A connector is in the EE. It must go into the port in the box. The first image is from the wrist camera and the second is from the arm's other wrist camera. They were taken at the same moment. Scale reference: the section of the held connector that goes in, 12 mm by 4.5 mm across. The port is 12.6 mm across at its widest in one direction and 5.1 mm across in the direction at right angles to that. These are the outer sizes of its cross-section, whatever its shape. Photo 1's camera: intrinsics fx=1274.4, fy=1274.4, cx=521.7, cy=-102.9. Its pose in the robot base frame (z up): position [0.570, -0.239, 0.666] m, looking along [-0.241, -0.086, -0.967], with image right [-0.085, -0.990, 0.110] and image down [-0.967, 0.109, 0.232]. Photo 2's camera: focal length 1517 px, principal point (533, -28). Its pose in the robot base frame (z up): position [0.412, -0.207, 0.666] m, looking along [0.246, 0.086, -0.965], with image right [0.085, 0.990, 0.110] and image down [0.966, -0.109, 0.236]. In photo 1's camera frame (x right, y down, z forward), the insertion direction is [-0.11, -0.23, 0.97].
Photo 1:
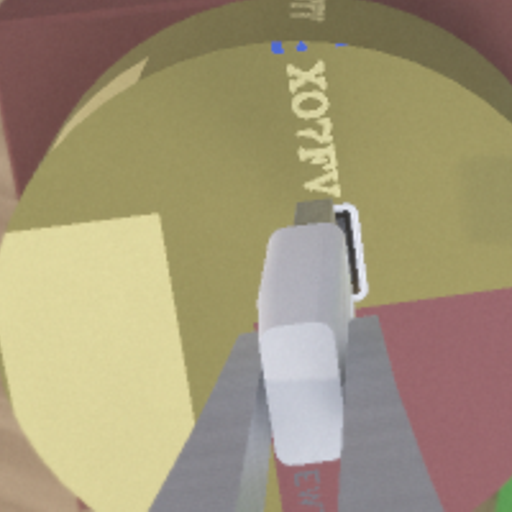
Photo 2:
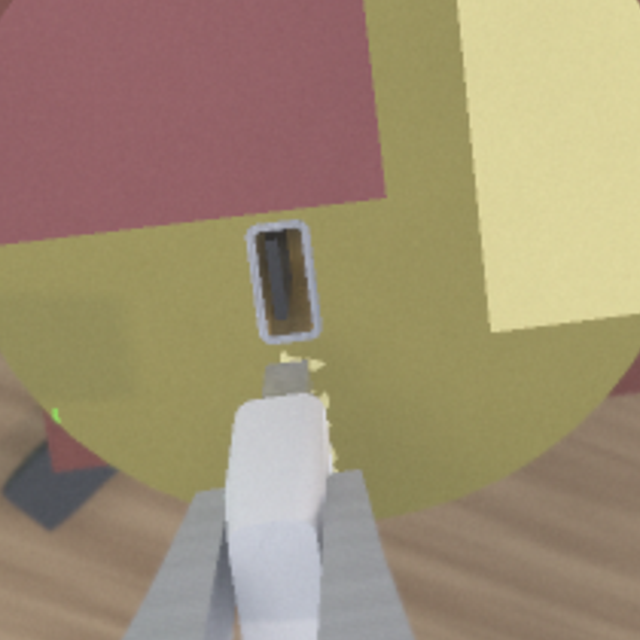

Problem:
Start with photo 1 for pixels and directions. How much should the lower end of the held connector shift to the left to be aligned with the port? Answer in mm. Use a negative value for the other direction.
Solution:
-2.2
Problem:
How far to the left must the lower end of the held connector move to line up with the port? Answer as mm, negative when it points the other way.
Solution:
-2.2
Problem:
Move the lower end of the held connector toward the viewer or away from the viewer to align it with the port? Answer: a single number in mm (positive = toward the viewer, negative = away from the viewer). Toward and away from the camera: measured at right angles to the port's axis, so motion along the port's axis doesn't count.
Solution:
-8.5
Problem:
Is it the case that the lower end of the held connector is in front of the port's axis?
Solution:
yes
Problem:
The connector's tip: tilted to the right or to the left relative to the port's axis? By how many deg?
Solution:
0 degrees
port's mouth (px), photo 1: (336, 254)
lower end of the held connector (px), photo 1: (320, 243)
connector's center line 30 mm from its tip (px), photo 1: (304, 390)
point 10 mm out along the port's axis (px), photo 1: (334, 294)
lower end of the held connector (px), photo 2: (293, 413)
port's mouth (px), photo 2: (284, 282)
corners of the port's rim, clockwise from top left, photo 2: (253, 232), (300, 226), (314, 331), (268, 337)
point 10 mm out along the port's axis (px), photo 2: (279, 324)
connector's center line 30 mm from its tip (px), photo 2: (281, 598)
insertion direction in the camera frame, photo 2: [-0.11, -0.24, 0.97]
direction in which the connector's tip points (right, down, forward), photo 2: [-0.12, -0.24, 0.96]
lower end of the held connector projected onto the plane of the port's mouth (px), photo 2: (298, 353)
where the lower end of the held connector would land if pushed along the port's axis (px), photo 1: (324, 195)
